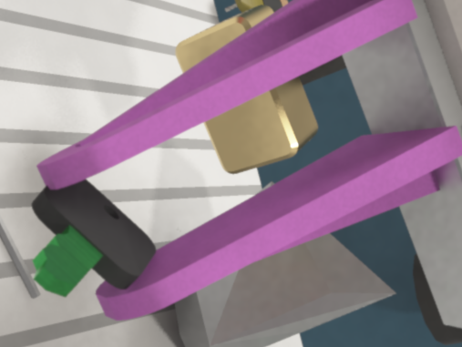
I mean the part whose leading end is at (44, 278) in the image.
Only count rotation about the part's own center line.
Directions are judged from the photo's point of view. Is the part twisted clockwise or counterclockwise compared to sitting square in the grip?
counterclockwise

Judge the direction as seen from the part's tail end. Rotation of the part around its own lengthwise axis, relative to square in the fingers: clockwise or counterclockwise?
clockwise

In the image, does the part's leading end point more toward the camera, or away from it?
toward

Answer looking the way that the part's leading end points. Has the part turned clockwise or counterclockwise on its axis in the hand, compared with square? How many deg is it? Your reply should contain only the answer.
26° clockwise

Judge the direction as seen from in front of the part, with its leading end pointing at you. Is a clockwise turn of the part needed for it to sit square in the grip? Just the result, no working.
yes
